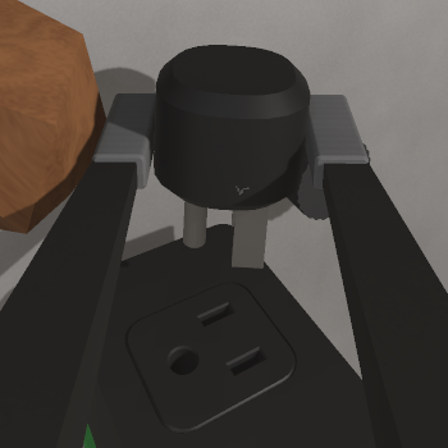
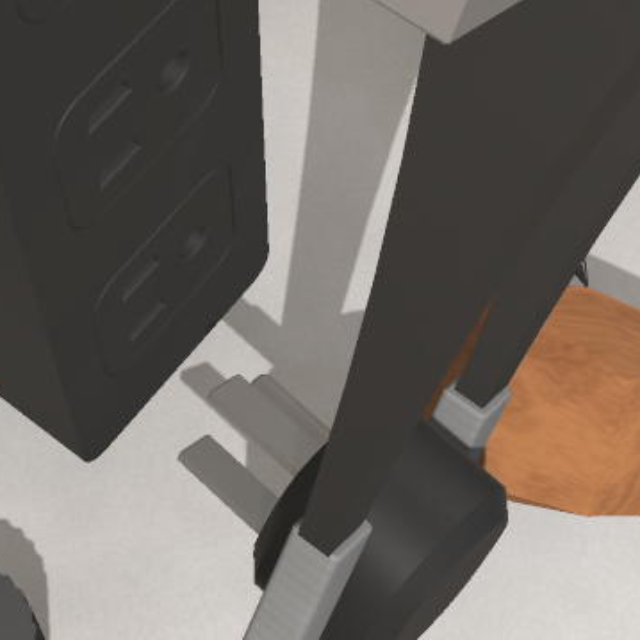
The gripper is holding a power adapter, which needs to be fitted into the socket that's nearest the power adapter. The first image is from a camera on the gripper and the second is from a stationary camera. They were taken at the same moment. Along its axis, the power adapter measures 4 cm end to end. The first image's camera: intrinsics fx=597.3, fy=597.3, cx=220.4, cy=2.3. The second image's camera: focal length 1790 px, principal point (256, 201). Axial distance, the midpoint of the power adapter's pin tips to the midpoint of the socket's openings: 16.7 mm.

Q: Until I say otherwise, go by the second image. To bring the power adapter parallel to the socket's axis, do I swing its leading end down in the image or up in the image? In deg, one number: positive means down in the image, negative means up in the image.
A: +6
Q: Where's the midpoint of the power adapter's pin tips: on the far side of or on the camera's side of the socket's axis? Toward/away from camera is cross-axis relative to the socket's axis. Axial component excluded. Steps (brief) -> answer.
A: The second image: leading end at (229, 400), socket at (167, 272)
The first image: leading end at (222, 244), socket at (209, 347)
Let g be the gap along the axis, d the offset away from the second image's camera, and s the offset downward in the second image
s ≈ 9.6 mm
In the second image it looks 17.4 mm out along the axis: 0.94 g + 0.34 d - 0.01 s = 17.4
In the first image it looks 3.0 mm across the axis (right is positive): -0.72 d + 0.7 s = 3.0
Solving: g = 16.7 mm, d = 5.2 mm
=> Far side
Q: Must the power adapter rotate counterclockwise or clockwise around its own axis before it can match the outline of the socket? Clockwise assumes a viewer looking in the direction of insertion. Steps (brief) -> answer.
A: Across its leading end, its midline runs from (212, 433) to (246, 366)
Matched to the socket, that would run from (229, 419) to (228, 381)
So it's rolled about 30° clockwise
=> Counterclockwise
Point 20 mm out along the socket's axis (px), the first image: (208, 270)
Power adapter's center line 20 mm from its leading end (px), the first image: (227, 159)
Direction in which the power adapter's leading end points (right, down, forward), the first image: [-0.06, 0.96, 0.27]
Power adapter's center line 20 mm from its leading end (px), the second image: (334, 495)
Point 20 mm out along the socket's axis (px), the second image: (279, 351)
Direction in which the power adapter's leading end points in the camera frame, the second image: [-0.72, -0.61, 0.32]
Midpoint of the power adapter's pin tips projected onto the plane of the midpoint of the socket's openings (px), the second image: (138, 335)
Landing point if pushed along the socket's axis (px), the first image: (222, 304)
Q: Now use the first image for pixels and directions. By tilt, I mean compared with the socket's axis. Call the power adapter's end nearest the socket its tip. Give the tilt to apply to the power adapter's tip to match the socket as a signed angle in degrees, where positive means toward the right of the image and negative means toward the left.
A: +4°
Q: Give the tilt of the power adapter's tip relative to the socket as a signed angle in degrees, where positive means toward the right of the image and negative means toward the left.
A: -4°
